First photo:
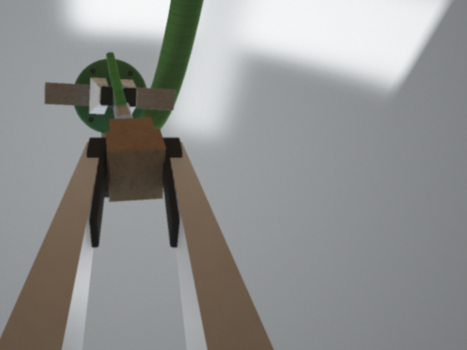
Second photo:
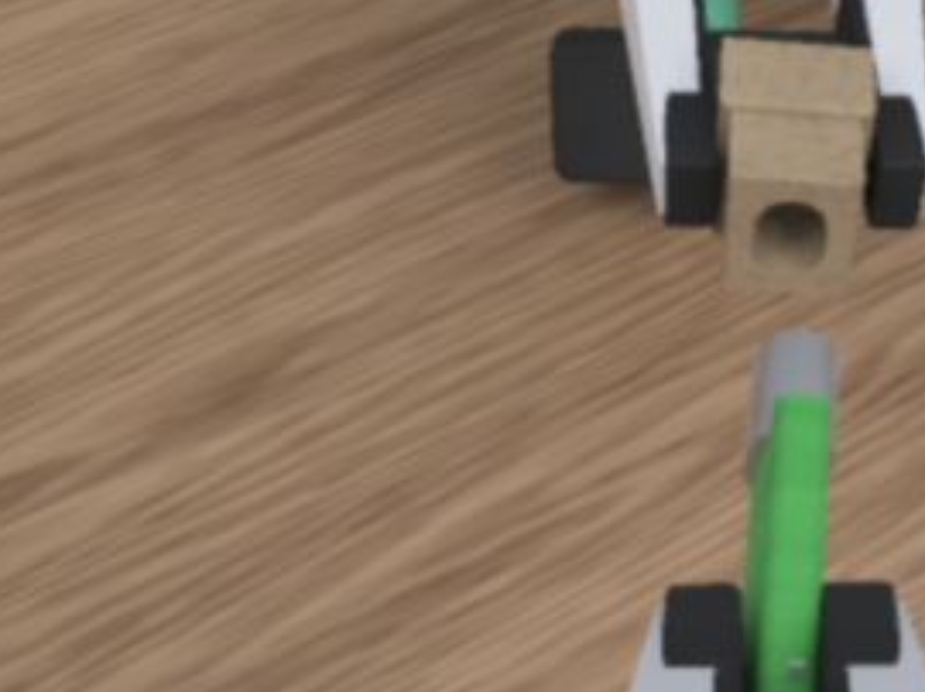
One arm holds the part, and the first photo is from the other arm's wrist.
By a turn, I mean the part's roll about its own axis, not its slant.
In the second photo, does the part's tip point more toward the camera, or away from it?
away
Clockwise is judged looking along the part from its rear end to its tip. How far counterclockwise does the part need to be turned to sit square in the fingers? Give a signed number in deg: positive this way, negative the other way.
12
